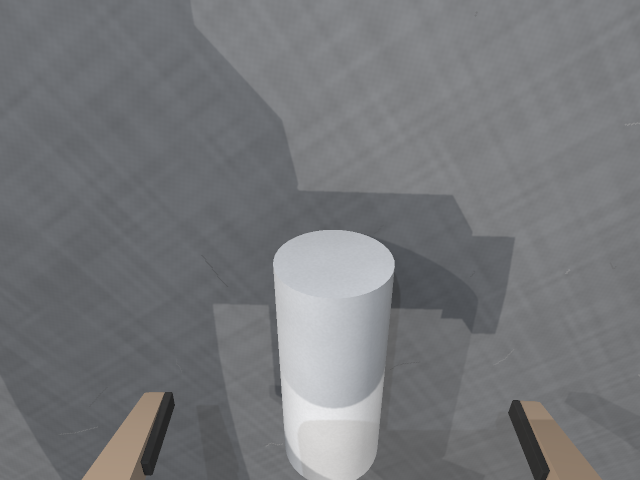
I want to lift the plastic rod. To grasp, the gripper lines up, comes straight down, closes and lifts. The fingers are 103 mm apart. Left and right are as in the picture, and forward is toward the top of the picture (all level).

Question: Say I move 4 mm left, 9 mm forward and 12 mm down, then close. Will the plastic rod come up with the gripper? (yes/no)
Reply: yes
